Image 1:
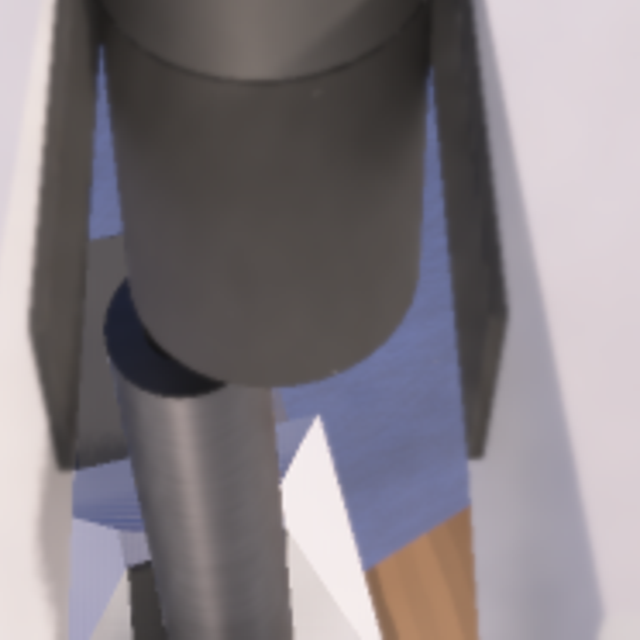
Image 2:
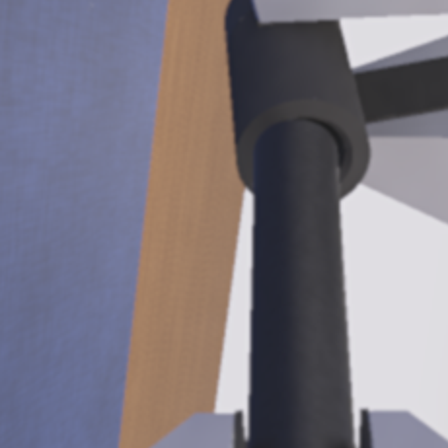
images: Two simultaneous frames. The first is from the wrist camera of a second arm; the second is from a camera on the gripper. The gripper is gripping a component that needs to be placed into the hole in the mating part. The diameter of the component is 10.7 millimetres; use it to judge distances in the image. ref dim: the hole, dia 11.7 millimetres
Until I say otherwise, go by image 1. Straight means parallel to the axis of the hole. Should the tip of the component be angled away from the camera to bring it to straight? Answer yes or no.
yes
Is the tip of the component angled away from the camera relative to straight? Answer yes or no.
no
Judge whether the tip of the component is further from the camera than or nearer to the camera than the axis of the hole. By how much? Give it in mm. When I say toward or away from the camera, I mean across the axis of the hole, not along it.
0.7 mm further
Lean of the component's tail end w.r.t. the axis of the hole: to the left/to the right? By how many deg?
2° right
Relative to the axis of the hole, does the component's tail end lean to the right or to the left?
Right
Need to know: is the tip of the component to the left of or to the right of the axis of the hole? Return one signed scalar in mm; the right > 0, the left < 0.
-6.0
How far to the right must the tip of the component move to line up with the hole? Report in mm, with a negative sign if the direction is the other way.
6.0
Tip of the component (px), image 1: (184, 322)
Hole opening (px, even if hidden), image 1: (274, 257)
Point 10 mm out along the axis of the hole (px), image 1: (277, 350)
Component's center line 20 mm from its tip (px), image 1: (205, 463)
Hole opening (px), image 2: (303, 158)
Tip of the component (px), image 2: (295, 154)
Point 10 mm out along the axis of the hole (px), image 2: (311, 203)
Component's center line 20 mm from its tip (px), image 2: (297, 263)
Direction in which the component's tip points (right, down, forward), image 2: [-0.05, -0.75, 0.66]
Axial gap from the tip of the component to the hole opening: 7.1 mm
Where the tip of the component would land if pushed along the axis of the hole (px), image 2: (290, 122)
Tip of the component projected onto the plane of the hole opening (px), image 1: (179, 256)
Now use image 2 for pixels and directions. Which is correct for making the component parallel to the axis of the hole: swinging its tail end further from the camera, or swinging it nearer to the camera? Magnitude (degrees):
2° nearer
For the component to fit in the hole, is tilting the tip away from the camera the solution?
Yes
